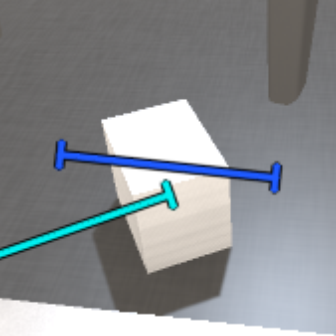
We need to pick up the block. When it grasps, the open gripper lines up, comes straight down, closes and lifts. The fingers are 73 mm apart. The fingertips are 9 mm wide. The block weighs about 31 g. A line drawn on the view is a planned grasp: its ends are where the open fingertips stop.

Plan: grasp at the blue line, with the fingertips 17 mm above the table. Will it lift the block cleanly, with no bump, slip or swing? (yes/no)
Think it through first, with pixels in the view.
Open fingertips: [60, 154] and [275, 177]
Way in: clear.
The fingers overlap it by 16 mm from their tips.
Width at the pads: 35 mm
Once gripped, the pads press on it about 10° from head-on.
Weight: about 31 g
Center of mass: [167, 183], 9 mm horizontally from the middle of where it's gripped
The pads can hold that.
Answer: yes
